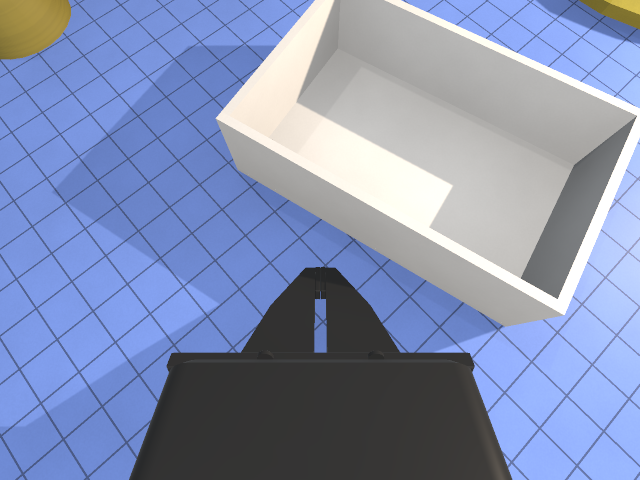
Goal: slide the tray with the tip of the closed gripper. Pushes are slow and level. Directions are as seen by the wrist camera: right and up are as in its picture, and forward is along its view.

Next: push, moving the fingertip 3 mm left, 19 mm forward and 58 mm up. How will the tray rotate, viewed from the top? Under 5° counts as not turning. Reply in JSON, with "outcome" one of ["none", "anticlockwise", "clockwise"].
{"outcome": "clockwise"}

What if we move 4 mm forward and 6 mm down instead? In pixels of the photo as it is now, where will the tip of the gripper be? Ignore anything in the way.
(320, 284)

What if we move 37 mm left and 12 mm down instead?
(234, 297)

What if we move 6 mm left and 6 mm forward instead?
(308, 268)

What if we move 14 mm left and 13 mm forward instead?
(290, 268)
